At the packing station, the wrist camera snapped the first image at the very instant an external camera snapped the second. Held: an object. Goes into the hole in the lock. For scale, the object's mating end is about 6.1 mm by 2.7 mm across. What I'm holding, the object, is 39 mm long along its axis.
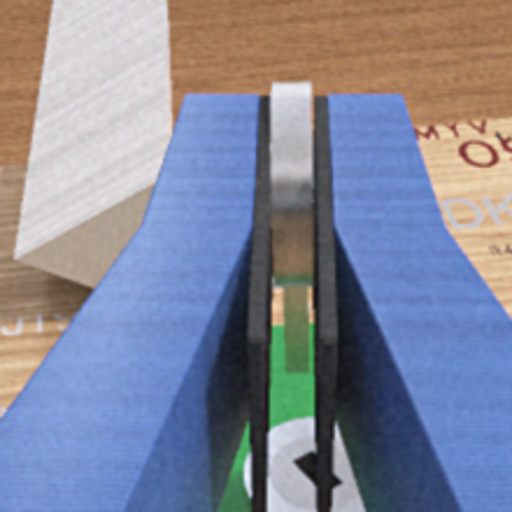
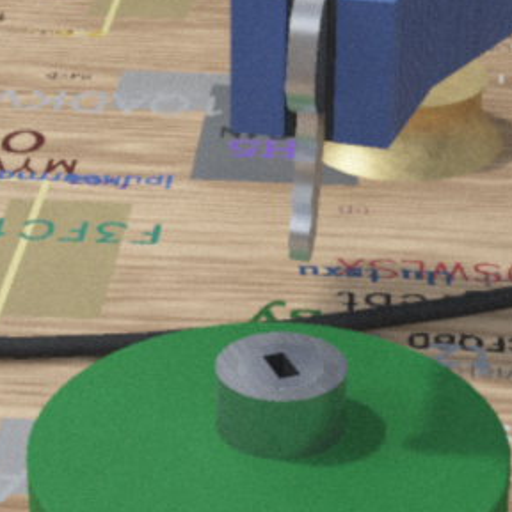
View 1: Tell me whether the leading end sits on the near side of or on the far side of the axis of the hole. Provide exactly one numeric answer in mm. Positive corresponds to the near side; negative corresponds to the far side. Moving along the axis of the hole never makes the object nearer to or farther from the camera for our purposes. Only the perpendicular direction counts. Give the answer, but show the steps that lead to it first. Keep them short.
View 1: leading end at [298, 367], hole at [317, 472]
View 2: leading end at [300, 258], hole at [281, 365]
Let g be the gap along the axis, d the offset away from view 1's camera, and s the offset to the right in view 1
s ≈ -2.5 mm
In view 1 it looks 11.8 mm out along the axis: 0.65 g + 0.76 d + 0.01 s = 11.8
In view 2 it looks 14.5 mm out along the axis: 0.85 g - 0.5 d + 0.13 s = 14.5
Solving: g = 17.7 mm, d = 0.4 mm
Final answer: -0.4

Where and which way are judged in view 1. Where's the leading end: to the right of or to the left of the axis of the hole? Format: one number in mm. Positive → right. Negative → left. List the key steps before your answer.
Leading end at [298, 367], hole at [317, 472]
Gap along the axis ≈ 17.7 mm
Pushed straight in, it lands at [297, 469]
Its miss has a component of 20.2 px left
Scale that way ≈ 7.95 px/mm
Offset = 20.2 / 7.95 = 2.5 mm
Final answer: -2.5

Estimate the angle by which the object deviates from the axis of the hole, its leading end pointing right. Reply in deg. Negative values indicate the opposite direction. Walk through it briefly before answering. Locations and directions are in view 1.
Leading end at [298, 367]
30 mm back along its center line: [293, 186]
If it were straight, that would be at [300, 154]
The difference has a component of 5.9 px left
At about 9.91 px/mm, that's 5.9 / 9.91 = 0.6 mm
Its top leans asin(0.6 / 30) = 1° that way, so its leading end points right
Final answer: 1

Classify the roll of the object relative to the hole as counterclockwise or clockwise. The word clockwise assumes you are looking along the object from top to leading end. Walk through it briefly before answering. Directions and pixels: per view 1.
Across its leading end, its midline runs from [286, 367] to [309, 367]
Matched to the hole, that would run from [288, 372] to [307, 361]
So it's rolled about 36° clockwise
Final answer: Clockwise

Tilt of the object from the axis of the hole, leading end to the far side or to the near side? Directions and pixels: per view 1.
Far side

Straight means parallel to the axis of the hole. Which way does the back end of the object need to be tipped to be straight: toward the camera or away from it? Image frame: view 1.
The back end needs to be tipped away from the camera.

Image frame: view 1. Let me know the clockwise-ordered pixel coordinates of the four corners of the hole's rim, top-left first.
[291, 461], [312, 450], [343, 483], [323, 495]

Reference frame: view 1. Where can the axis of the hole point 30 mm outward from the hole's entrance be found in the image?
[321, 289]

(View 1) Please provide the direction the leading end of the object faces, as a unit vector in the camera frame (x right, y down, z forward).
[0.04, 0.72, 0.69]

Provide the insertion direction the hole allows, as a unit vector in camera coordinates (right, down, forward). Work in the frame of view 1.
[0.01, 0.83, 0.56]

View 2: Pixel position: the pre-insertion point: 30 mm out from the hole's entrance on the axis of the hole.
[283, 173]

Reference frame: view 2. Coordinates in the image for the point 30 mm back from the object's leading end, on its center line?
[317, 42]

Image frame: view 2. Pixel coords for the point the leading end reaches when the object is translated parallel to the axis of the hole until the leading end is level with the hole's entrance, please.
[298, 369]

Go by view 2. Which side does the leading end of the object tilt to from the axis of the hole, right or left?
Left

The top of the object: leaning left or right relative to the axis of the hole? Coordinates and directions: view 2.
Right

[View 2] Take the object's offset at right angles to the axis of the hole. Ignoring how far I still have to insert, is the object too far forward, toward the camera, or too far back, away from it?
It's too far forward.
